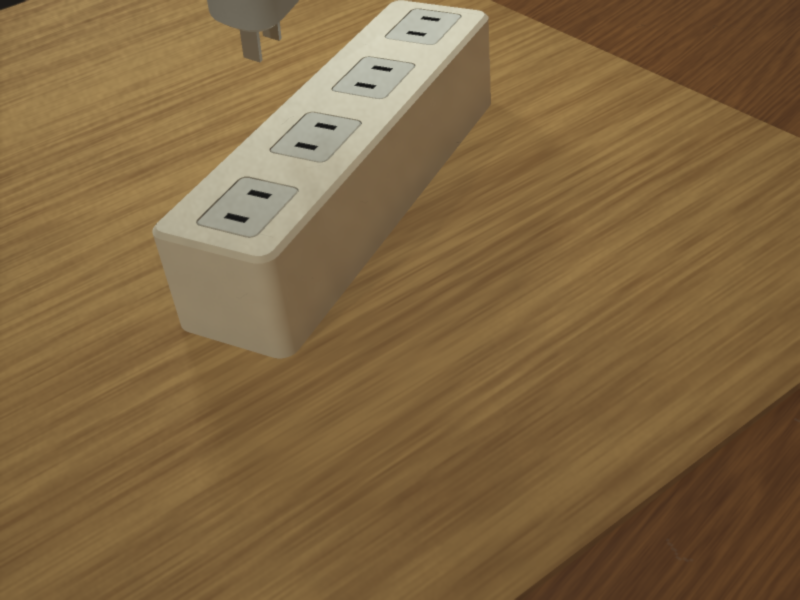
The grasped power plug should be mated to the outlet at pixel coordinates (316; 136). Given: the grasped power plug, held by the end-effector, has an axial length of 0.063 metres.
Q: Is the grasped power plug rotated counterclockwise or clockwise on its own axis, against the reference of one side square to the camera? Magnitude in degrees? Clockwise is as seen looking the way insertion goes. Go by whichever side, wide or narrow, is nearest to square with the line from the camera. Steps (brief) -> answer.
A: Across its tip, its midline runs from [254, 46] to [271, 51]
Square to the camera, that would run from [253, 49] to [272, 47]
So it's rolled about 34° clockwise
Answer: Clockwise, 34°
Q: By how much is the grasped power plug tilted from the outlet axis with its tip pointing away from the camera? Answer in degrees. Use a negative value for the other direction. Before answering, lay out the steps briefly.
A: If it were straight, the grasped power plug would be seen about 64° from end-on
It's seen about 53° from end-on
Its upper end leans 64 - 53 = 11° toward the camera, so its tip points away from the camera
Answer: 11
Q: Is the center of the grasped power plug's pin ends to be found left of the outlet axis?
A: Yes
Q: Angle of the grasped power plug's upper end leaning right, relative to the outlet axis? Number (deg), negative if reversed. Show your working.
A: Tip at [262, 48]
10 mm back along its center line: [259, 23]
If it were straight, that would be at [257, 20]
The difference has a component of 1.7 px right
At about 3.09 px/mm, that's 1.7 / 3.09 = 0.6 mm
Its upper end leans asin(0.6 / 10) = 3° that way, so its tip points left
Answer: 3
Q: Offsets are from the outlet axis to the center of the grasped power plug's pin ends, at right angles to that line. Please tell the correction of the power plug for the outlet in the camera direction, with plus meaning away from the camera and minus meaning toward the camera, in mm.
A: -28.4 mm
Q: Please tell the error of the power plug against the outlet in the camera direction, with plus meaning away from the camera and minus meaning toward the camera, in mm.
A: +28.4 mm
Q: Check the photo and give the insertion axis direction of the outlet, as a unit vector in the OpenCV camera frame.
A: [0.09, 0.75, 0.65]
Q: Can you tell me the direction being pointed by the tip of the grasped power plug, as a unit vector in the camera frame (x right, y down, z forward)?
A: [0.00, 0.63, 0.78]
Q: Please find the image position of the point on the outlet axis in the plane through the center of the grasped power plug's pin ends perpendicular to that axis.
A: [307, 83]
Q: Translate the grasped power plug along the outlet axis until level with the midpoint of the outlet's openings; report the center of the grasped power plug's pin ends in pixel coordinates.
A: [272, 99]
